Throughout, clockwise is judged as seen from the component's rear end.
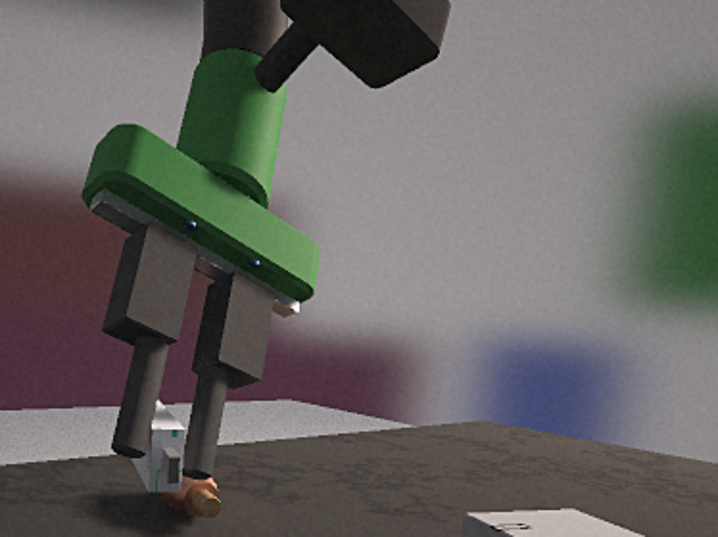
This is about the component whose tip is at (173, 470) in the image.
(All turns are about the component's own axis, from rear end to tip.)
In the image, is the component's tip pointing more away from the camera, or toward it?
toward
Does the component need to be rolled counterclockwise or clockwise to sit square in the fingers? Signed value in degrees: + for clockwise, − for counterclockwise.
-22
